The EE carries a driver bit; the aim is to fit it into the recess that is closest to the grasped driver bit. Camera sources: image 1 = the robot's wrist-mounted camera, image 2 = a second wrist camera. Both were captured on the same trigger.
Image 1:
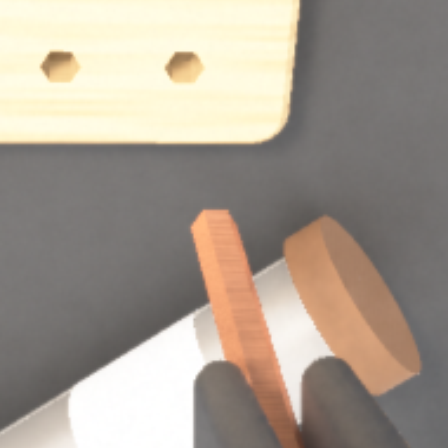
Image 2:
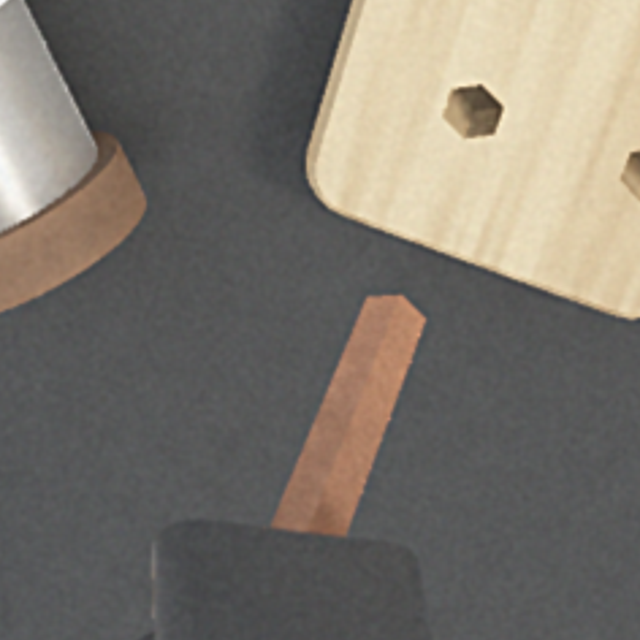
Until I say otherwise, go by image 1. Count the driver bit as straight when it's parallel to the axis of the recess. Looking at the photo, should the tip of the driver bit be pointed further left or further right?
It should be pointed further right.
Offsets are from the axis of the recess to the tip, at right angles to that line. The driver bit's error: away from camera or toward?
Toward the camera.
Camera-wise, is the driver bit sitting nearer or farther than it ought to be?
nearer
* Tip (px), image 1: (213, 224)
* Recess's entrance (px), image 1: (184, 68)
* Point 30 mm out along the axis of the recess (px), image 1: (201, 168)
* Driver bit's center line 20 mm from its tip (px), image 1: (240, 319)
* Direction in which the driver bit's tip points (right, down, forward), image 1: [-0.09, -0.38, 0.92]
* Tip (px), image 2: (392, 319)
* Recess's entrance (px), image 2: (472, 111)
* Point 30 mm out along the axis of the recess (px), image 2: (416, 238)
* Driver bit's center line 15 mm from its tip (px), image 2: (353, 417)
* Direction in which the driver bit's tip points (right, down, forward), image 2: [0.32, -0.51, 0.80]
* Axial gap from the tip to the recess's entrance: 45.0 mm
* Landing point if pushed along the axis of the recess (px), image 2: (481, 115)
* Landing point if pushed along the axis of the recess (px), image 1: (185, 63)
